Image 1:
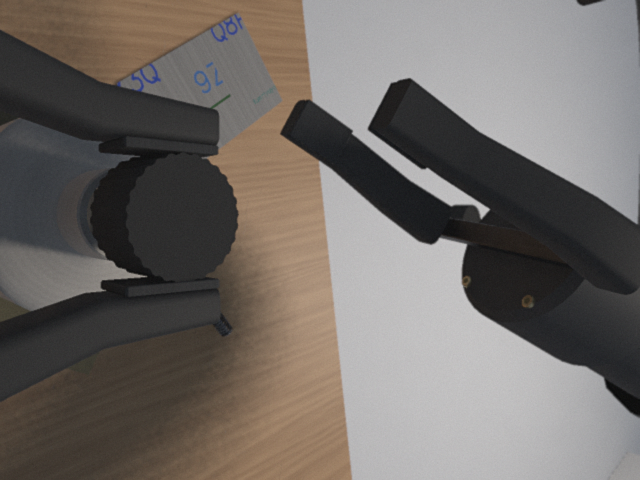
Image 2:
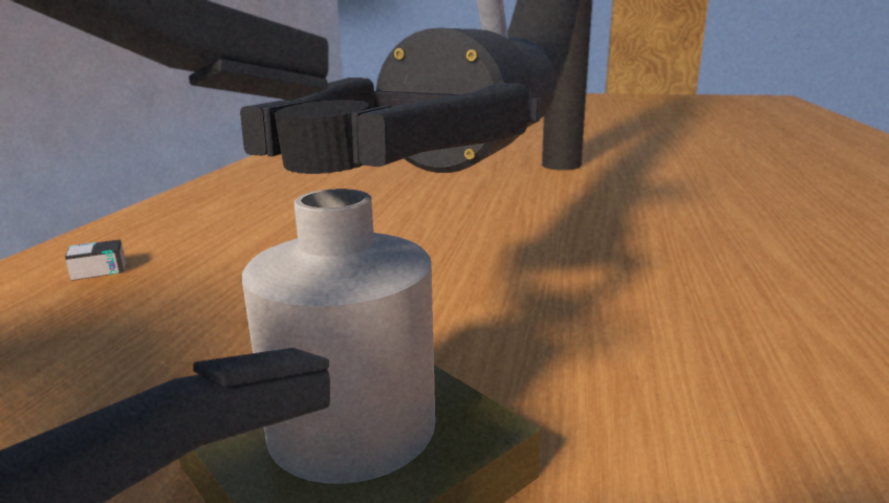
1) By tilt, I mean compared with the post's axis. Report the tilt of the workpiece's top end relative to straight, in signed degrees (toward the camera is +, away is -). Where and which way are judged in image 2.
+2°
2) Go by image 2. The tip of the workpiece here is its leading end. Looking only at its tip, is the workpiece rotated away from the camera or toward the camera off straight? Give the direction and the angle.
Away from the camera, 2°
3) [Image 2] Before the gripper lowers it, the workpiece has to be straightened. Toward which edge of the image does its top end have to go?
Right
